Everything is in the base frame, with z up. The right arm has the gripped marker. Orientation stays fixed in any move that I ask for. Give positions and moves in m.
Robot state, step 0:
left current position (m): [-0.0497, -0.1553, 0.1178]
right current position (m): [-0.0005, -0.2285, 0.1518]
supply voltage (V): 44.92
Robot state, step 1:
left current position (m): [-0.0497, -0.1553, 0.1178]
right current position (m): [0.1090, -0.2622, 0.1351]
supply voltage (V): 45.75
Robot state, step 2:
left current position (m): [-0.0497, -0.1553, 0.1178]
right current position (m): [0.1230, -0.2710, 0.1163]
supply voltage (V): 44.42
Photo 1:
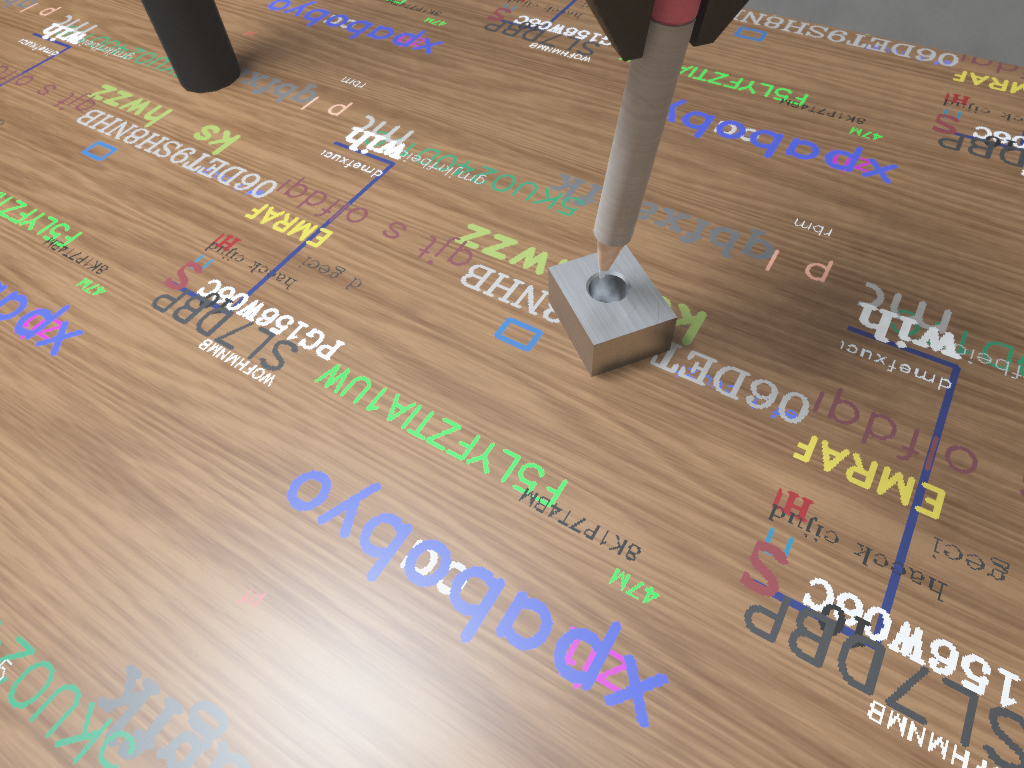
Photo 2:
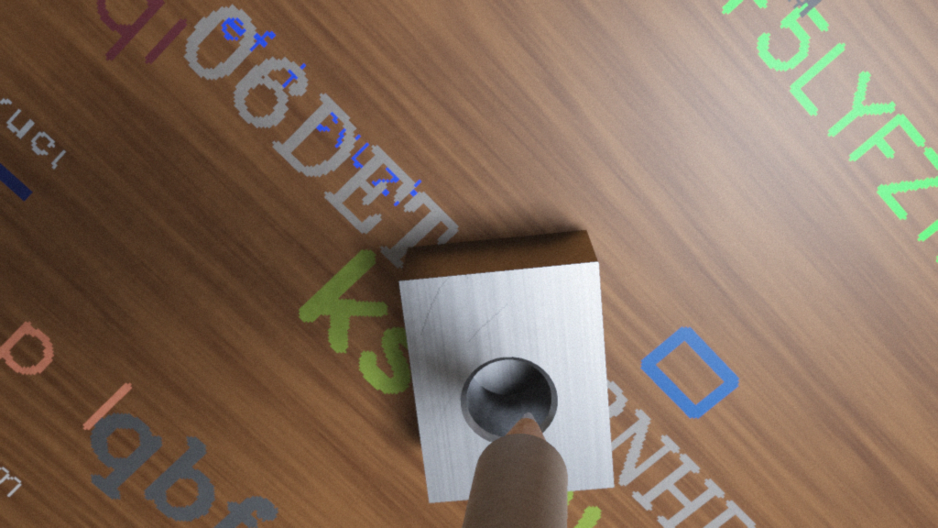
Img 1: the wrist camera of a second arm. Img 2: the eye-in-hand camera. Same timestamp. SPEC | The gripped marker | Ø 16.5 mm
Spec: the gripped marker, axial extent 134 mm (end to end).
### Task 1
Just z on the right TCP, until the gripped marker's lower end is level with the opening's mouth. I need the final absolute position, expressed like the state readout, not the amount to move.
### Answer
[0.1230, -0.2710, 0.1093]
